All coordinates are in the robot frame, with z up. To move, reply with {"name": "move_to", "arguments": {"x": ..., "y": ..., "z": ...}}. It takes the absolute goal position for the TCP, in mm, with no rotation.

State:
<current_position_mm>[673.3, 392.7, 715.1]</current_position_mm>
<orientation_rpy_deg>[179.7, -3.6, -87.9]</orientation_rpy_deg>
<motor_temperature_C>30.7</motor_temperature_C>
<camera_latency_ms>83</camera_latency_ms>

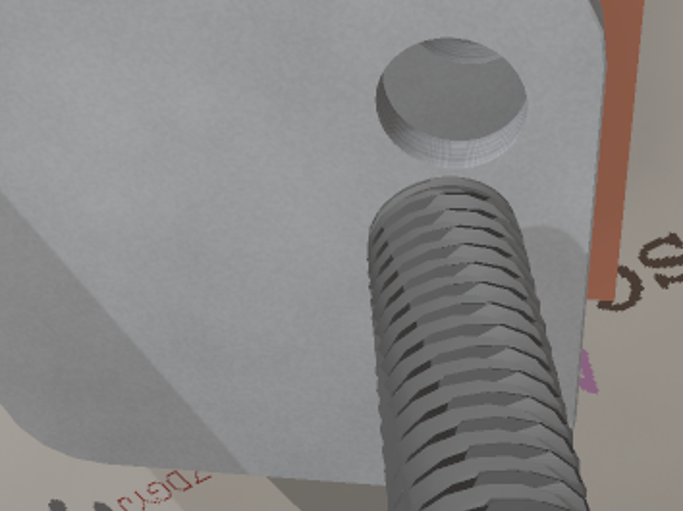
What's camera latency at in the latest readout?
83 ms

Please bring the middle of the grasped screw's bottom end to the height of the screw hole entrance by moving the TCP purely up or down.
{"name": "move_to", "arguments": {"x": 673.3, "y": 392.7, "z": 700.4}}
